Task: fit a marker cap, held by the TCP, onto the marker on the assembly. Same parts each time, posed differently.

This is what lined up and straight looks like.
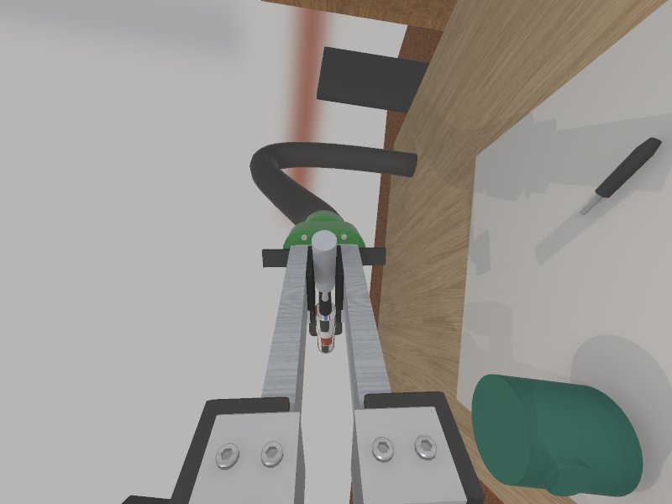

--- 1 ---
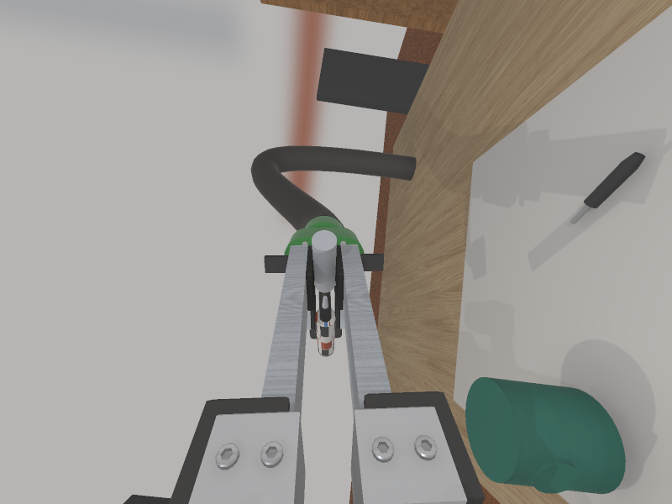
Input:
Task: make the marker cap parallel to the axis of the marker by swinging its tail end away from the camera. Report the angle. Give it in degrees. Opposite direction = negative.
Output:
0
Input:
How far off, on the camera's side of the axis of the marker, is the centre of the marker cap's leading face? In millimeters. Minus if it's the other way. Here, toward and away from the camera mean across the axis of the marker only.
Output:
0
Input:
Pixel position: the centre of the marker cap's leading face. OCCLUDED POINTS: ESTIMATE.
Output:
[325, 283]
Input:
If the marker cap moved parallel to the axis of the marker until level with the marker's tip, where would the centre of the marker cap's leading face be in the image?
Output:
[325, 297]

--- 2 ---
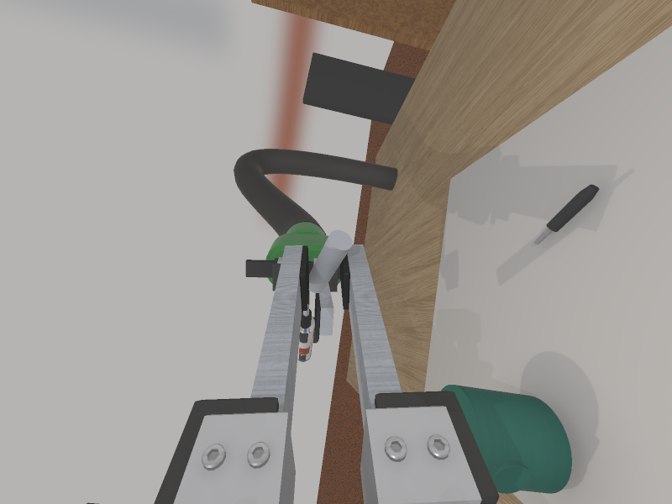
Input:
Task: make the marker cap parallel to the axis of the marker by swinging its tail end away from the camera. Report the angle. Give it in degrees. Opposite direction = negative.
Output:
-2
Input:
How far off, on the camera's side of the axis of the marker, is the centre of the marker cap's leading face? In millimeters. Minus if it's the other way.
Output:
0
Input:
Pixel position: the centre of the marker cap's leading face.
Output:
[315, 284]
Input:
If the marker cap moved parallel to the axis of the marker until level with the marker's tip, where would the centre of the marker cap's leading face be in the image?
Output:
[313, 305]

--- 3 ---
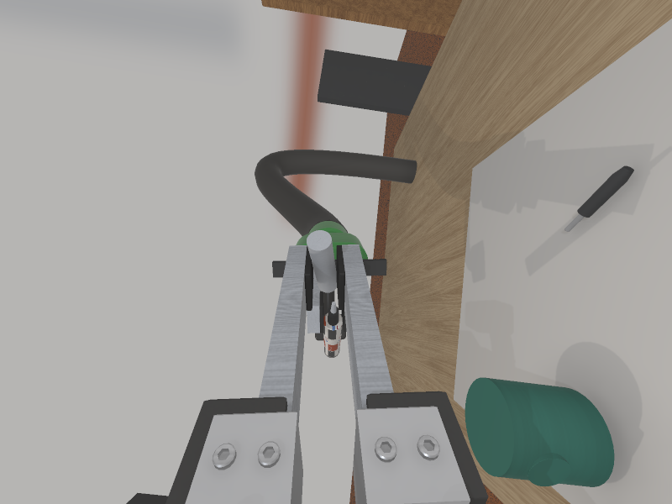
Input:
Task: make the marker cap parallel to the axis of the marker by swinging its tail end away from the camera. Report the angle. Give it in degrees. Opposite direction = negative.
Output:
0
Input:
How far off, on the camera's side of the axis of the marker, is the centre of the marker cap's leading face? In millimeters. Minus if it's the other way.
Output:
2
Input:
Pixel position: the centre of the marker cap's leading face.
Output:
[328, 283]
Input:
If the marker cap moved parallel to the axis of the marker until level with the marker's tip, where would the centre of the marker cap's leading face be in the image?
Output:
[327, 306]

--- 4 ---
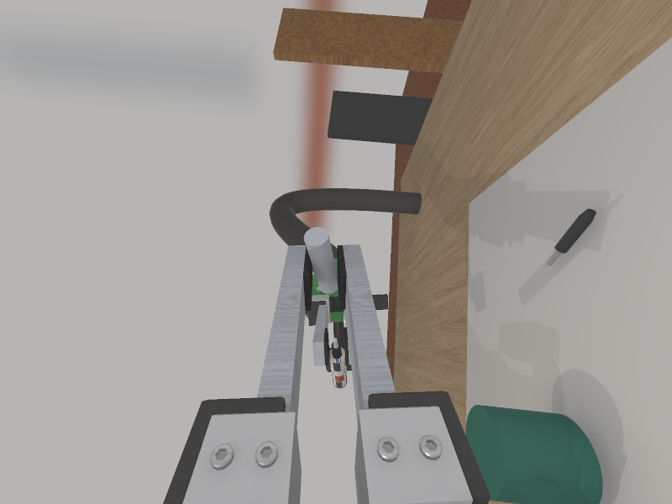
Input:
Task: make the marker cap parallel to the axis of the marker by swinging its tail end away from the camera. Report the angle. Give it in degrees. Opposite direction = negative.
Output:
0
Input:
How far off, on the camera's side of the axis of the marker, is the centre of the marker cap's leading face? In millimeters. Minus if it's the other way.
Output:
0
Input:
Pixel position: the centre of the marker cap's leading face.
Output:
[329, 285]
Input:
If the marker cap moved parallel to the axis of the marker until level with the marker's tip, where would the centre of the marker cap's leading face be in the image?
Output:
[335, 339]

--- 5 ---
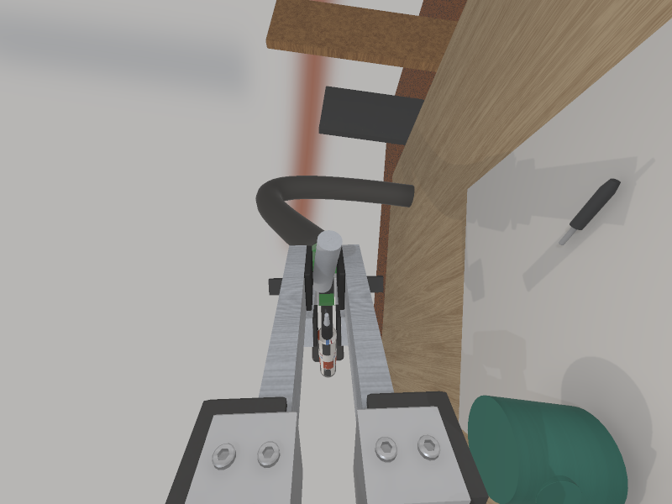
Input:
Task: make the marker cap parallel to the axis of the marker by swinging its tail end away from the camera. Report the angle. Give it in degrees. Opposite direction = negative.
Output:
5
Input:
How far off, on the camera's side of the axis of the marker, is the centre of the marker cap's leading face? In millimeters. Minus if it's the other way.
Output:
-2
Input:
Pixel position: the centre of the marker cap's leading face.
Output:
[321, 283]
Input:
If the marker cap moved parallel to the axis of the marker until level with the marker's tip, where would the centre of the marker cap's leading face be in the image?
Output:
[323, 312]

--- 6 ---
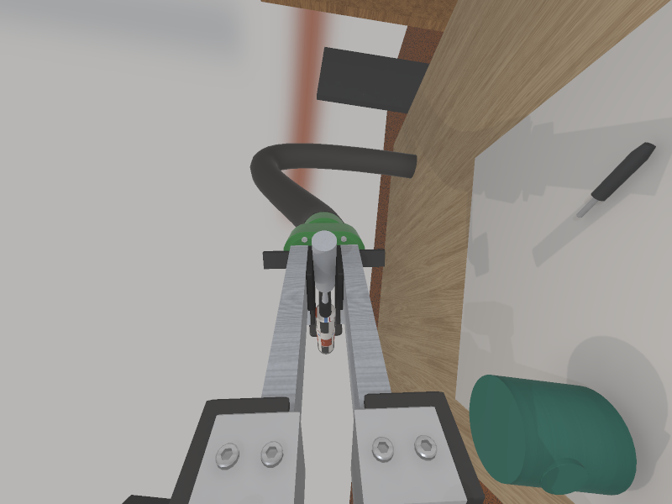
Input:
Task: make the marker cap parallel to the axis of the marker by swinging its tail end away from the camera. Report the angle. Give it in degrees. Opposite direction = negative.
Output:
0
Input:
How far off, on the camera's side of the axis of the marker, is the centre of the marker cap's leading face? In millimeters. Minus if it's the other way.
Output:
0
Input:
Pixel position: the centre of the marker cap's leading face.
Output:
[325, 283]
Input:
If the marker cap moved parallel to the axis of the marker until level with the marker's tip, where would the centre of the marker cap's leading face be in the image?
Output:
[325, 291]

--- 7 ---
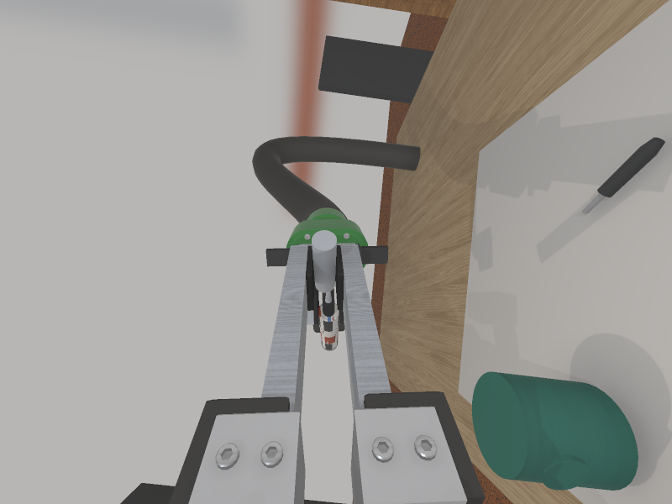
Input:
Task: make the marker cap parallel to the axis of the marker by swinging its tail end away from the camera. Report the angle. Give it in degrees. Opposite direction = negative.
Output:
-2
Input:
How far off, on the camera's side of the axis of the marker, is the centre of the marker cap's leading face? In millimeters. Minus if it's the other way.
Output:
0
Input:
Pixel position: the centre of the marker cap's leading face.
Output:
[325, 283]
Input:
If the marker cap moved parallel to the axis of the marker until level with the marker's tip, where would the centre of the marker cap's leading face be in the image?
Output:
[325, 292]
